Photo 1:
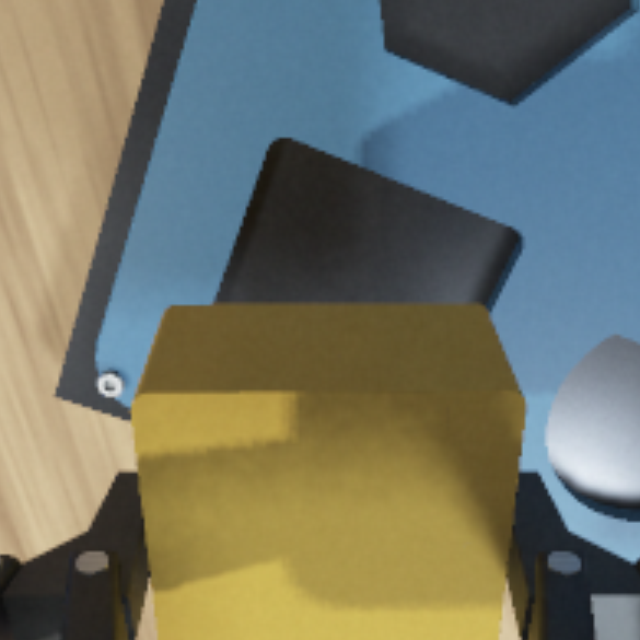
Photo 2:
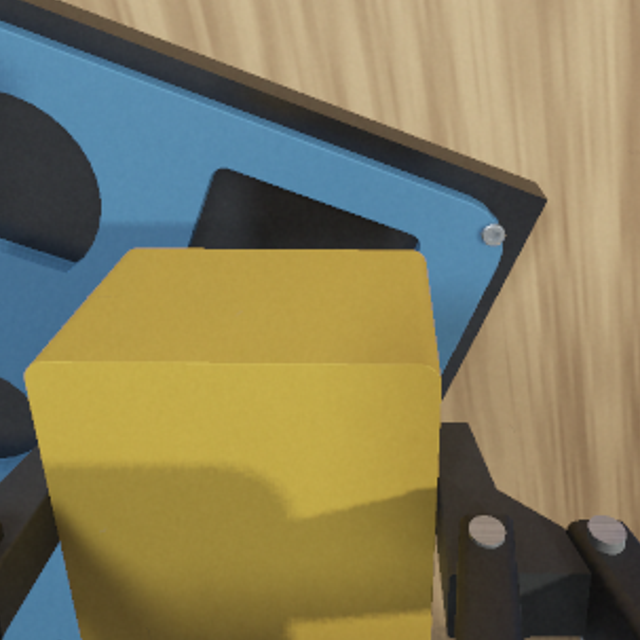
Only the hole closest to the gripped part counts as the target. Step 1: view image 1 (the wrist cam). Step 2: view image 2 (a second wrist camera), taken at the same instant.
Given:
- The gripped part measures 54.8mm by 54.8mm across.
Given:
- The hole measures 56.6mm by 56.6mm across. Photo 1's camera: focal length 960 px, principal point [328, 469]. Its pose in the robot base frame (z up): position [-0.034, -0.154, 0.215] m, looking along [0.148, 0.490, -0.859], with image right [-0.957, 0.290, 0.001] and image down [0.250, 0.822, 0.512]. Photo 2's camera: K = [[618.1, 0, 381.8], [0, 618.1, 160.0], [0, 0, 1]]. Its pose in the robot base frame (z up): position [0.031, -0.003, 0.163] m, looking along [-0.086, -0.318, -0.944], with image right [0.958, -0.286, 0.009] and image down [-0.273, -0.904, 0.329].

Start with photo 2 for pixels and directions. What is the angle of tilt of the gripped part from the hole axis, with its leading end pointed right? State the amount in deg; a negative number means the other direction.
1.0

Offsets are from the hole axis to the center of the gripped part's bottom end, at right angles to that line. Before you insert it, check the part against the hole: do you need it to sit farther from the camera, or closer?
Farther

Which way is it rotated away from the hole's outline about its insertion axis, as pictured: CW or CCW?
CCW

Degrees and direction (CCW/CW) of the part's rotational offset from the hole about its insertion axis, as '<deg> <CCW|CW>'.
21.5 CCW
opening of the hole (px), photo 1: [352, 307]
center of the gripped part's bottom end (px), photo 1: [326, 447]
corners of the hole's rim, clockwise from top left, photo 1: [273, 131], [530, 235], [418, 455], [188, 375]
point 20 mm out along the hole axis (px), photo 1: [354, 344]
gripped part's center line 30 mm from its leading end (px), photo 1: [328, 544]
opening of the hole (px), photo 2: [286, 292]
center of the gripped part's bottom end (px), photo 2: [281, 376]
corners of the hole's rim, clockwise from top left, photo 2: [214, 163], [425, 239], [347, 404], [155, 343]
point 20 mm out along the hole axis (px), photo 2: [274, 337]
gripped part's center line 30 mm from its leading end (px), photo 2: [248, 509]
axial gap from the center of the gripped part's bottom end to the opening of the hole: 45 mm
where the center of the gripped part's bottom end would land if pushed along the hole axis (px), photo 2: [306, 263]
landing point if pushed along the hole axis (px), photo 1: [326, 346]
